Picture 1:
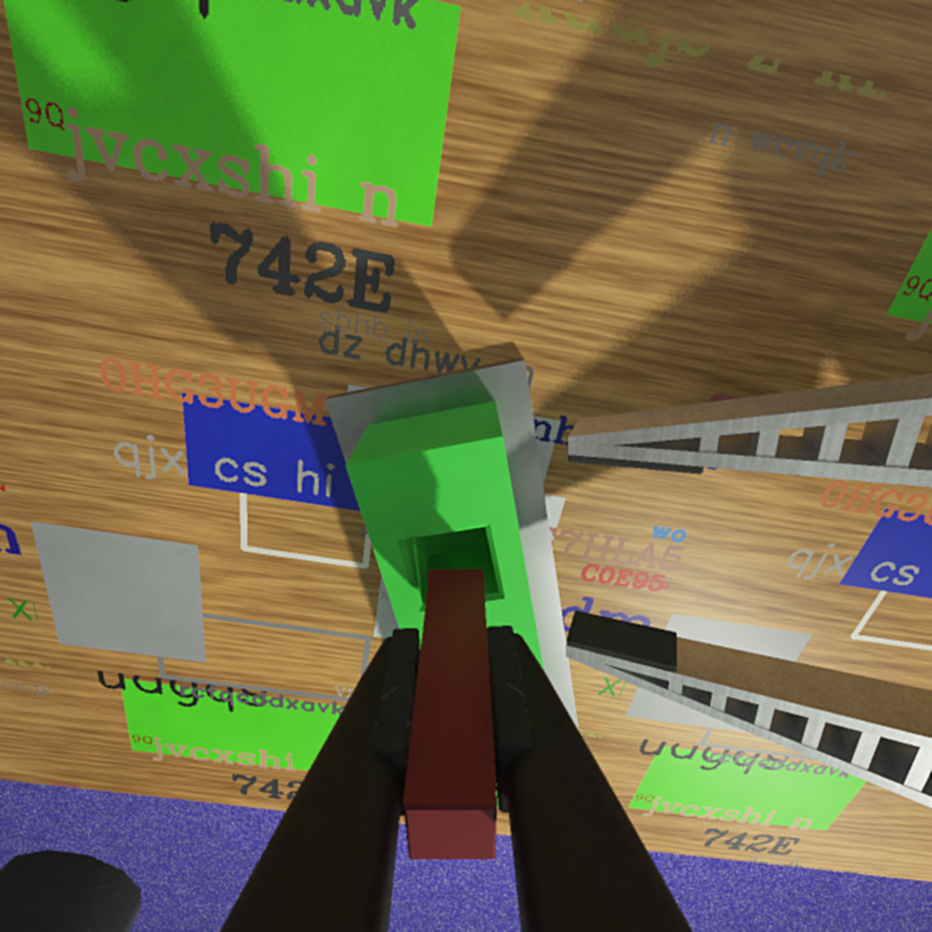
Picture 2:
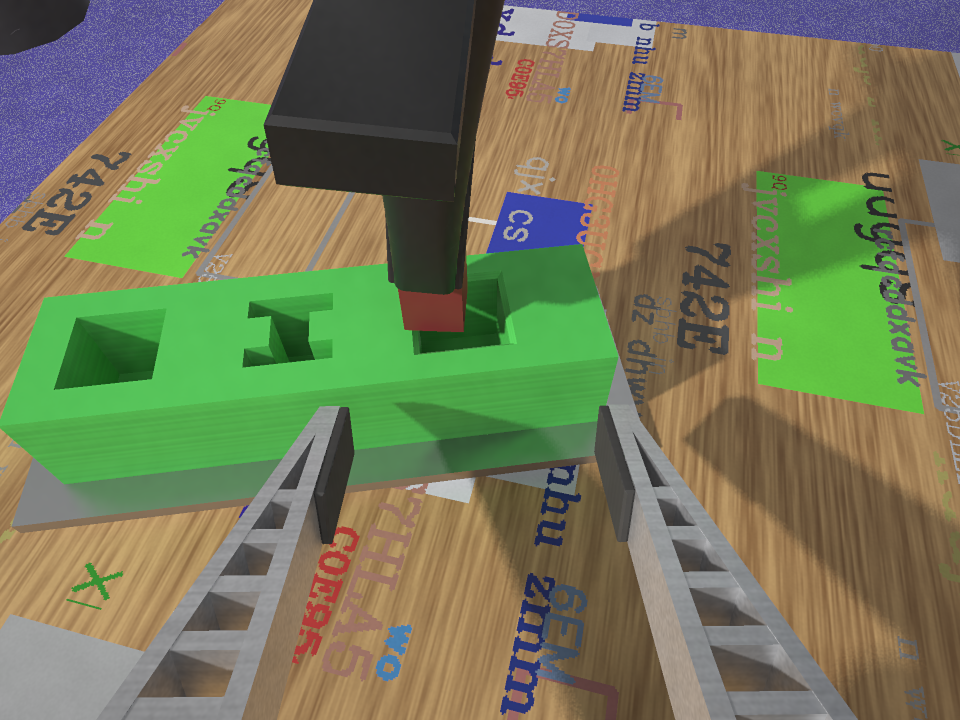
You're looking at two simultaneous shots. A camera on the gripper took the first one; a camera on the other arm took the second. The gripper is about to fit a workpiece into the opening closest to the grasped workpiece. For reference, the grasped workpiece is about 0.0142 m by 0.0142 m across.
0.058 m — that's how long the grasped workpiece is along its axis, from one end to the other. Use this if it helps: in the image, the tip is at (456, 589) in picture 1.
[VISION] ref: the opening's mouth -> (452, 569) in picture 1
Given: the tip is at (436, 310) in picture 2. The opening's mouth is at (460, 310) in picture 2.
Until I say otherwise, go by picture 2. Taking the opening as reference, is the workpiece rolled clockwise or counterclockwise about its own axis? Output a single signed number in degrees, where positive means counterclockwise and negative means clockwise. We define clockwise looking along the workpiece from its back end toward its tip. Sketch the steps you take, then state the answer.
Across its tip, its midline runs from (410, 309) to (463, 311)
Matched to the opening, that would run from (410, 313) to (463, 307)
So it's rolled about 11° clockwise
So: -11
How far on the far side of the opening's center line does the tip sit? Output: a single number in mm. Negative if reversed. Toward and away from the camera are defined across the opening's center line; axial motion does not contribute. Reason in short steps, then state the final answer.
Picture 2: tip at (436, 310), opening at (460, 310)
Picture 1: tip at (456, 589), opening at (452, 569)
Let g be the gap along the axis, d the offset away from picture 2's camera, and s the offset to the right in picture 2
s ≈ -5.7 mm
In picture 2 it looks 0.4 mm out along the axis: 0.66 g + 0.75 d + 0.02 s = 0.4
In picture 1 it looks 1.4 mm across the axis (right is positive): -0.98 d - 0.19 s = 1.4
Solving: g = 1.1 mm, d = -0.3 mm
So: -0.3
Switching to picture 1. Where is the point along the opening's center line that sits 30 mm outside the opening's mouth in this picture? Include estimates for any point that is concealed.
(449, 660)
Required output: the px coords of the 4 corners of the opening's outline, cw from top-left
(403, 542), (485, 529), (499, 595), (422, 607)
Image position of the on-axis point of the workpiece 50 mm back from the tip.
(452, 782)
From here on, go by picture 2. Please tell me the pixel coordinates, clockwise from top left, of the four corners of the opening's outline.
(413, 283), (497, 274), (510, 339), (419, 349)
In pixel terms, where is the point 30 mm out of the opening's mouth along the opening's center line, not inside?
(455, 216)
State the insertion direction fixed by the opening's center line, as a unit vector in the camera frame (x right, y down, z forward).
[0.01, 0.60, 0.80]
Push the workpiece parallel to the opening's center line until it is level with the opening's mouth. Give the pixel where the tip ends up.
(437, 313)
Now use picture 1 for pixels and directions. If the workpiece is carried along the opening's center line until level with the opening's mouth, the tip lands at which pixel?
(457, 586)
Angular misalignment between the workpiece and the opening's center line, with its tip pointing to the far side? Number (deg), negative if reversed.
0
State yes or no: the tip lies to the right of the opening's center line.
yes
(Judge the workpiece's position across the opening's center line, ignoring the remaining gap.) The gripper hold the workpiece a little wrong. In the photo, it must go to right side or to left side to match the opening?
Left side
